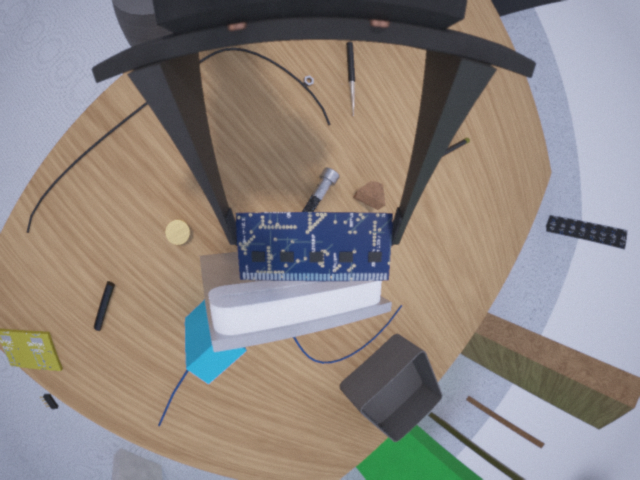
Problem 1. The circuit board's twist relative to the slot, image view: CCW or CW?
CW
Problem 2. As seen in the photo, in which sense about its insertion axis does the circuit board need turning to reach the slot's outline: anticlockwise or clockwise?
anticlockwise
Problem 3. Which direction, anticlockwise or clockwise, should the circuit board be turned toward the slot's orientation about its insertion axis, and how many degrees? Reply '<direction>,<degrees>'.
anticlockwise,26
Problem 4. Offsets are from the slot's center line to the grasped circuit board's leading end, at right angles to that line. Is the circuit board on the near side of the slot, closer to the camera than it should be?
Yes
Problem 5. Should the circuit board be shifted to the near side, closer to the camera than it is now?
No
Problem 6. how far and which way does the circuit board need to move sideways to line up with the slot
10 mm left
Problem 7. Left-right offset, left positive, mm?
-10 mm
